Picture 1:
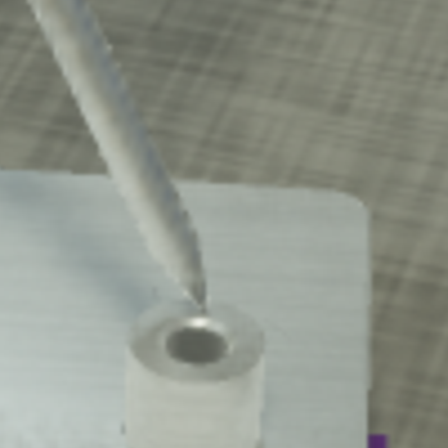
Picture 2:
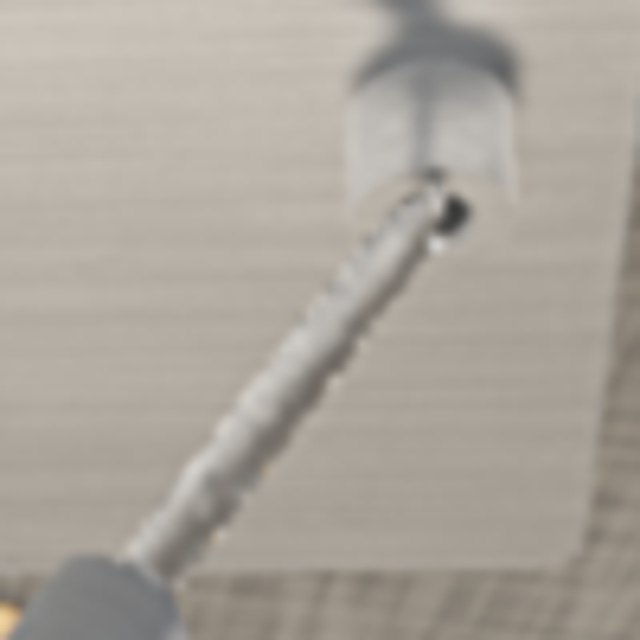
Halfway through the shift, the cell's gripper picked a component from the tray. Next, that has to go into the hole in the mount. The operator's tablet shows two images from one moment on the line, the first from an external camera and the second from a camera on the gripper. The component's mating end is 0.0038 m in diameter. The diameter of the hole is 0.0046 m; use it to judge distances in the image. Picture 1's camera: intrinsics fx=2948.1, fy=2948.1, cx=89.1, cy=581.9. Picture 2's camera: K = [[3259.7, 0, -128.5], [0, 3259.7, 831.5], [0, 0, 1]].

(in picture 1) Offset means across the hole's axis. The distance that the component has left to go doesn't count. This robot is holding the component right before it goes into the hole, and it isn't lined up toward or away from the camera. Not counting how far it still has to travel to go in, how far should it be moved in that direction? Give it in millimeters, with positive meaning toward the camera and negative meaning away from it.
+3.4 mm

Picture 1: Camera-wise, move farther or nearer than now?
Nearer

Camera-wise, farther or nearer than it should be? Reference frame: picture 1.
Farther

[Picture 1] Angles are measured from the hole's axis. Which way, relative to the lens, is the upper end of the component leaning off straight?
Away from the lens

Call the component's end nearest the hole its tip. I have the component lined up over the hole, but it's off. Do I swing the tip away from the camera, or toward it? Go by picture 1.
Away from the camera.

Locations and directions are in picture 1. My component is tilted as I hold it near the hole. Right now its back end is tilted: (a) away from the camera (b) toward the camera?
a

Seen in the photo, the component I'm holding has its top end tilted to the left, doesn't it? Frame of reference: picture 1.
Yes

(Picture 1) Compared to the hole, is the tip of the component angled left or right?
Right.
